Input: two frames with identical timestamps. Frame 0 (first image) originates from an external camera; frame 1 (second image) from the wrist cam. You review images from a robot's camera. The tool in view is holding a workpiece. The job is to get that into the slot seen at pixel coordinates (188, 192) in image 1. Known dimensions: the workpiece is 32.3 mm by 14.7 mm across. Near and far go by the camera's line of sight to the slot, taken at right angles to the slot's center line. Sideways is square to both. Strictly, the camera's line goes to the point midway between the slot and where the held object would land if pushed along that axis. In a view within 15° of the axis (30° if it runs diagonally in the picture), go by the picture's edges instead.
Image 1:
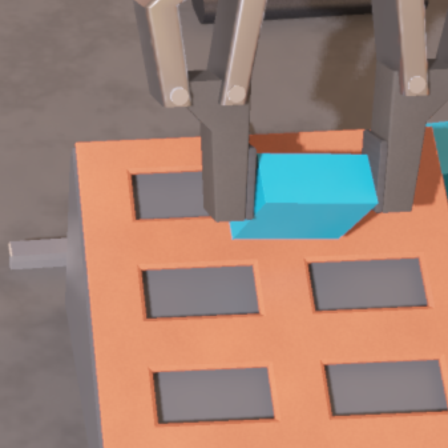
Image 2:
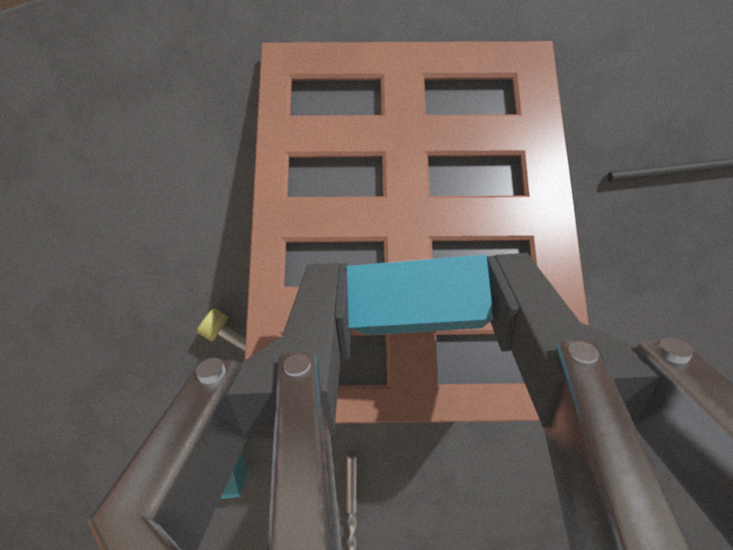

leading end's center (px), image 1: [281, 216]
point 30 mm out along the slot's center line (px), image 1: [205, 147]
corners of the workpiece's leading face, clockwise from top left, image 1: [223, 192], [328, 193], [338, 239], [232, 239]
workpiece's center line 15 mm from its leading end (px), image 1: [302, 193]
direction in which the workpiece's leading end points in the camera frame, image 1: [-0.16, 0.40, 0.90]
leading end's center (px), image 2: [421, 306]
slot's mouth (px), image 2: [490, 358]
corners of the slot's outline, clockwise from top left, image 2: [436, 334], [540, 333], [545, 383], [438, 384]
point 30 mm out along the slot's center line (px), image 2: [528, 356]
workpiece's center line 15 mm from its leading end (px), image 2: [418, 298]
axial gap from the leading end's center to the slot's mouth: 13.4 mm
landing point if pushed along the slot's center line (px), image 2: [415, 312]
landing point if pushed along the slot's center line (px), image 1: [271, 234]
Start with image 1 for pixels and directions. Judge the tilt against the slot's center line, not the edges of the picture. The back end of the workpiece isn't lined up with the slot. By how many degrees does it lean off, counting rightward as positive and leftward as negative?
+8.9°
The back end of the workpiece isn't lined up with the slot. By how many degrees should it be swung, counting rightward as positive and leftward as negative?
-8.9°
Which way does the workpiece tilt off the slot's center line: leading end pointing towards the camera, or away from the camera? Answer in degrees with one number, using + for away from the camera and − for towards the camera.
-5.4
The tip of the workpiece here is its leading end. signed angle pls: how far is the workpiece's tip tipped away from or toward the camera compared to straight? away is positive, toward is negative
-5.4°
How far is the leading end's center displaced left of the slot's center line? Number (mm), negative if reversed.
-27.2
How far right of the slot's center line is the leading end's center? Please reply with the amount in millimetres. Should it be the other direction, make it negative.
27.2
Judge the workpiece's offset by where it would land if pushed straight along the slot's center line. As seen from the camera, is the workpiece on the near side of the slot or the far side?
near
